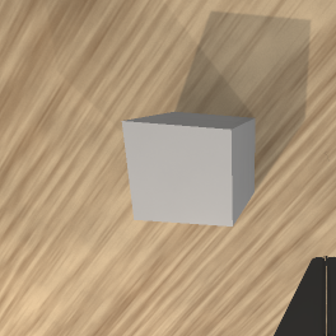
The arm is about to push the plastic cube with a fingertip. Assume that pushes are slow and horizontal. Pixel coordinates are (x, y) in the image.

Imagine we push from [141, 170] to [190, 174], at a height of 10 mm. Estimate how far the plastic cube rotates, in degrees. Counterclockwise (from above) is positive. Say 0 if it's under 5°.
23
